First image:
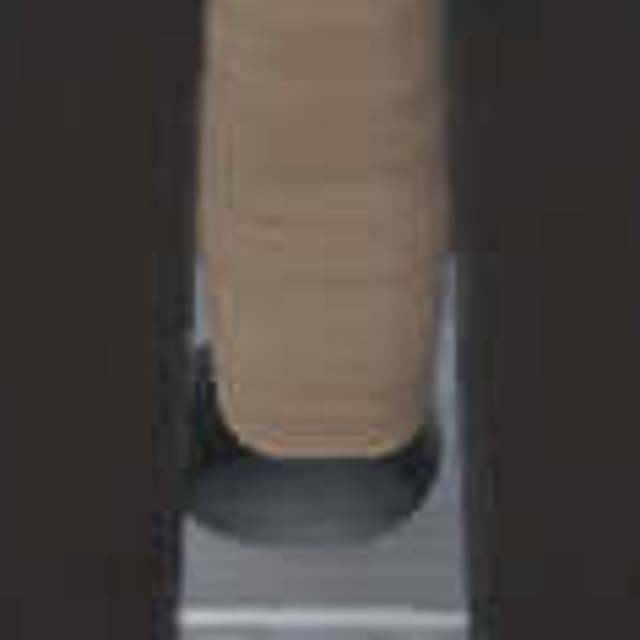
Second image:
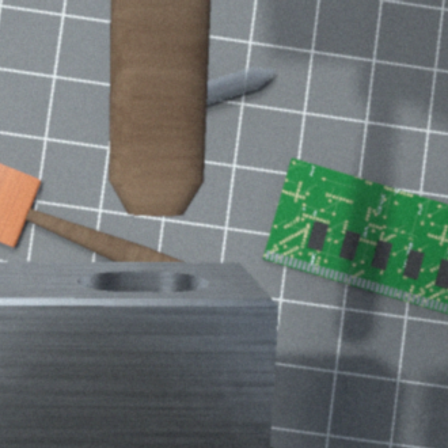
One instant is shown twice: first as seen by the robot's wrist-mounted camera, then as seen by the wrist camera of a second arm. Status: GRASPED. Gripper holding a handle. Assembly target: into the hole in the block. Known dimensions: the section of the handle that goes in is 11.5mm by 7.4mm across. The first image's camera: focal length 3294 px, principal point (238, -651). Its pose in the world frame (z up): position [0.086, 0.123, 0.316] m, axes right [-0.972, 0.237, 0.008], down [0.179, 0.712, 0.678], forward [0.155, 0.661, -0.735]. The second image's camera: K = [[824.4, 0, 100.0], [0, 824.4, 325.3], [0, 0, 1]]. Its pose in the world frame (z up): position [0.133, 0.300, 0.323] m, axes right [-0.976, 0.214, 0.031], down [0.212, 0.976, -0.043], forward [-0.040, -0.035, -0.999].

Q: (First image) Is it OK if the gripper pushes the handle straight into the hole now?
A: Yes. It's lined up and straight, so slide it straight in.
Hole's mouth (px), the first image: (299, 433)
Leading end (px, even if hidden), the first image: (324, 402)
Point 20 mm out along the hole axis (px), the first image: (297, 353)
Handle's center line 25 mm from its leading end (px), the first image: (324, 290)
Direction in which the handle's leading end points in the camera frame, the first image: [0.02, 0.50, 0.87]
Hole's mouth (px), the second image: (142, 281)
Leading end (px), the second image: (155, 213)
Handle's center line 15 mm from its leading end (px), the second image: (158, 86)
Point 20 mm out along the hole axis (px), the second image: (146, 116)
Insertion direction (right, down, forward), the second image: [-0.01, 0.97, 0.26]
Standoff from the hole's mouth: 8.5 mm
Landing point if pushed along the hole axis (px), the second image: (154, 281)
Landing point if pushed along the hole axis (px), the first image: (324, 434)
